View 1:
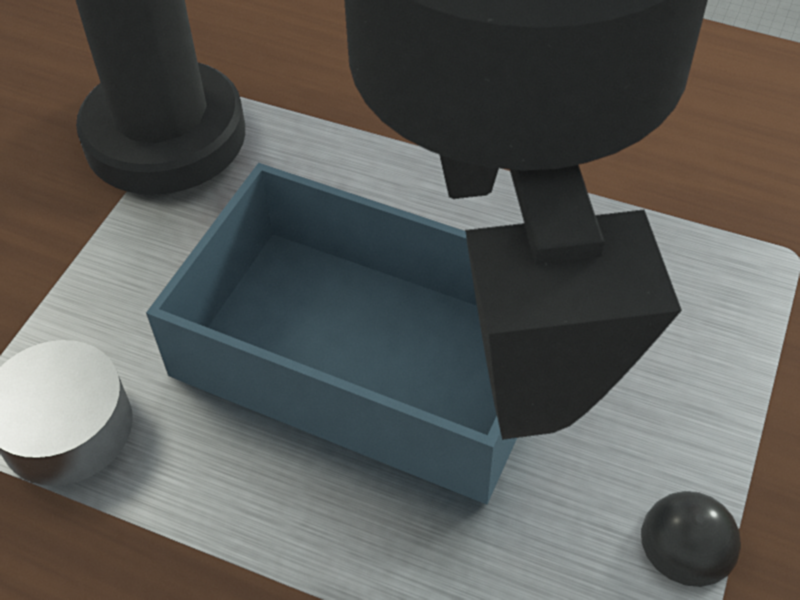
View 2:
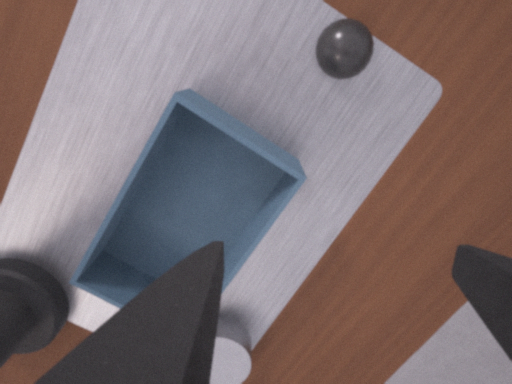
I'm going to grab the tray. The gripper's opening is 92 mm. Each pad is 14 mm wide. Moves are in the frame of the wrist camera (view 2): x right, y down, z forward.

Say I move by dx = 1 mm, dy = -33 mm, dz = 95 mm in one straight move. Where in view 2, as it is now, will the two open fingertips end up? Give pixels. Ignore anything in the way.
[238, 181] and [375, 182]

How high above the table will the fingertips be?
44 mm

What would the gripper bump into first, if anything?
Nothing
